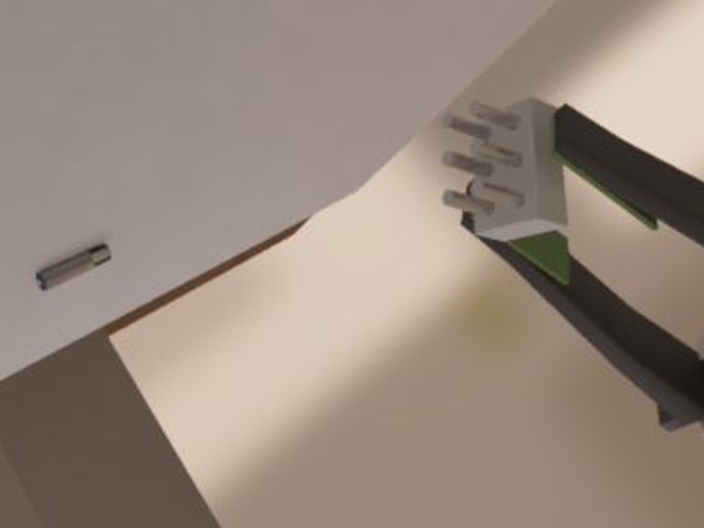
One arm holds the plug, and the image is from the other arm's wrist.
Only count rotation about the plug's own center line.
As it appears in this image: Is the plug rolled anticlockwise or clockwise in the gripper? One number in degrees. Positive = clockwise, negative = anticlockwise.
19.4
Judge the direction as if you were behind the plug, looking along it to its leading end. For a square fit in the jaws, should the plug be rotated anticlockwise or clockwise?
clockwise
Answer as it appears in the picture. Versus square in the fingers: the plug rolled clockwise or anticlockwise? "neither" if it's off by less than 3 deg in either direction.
clockwise
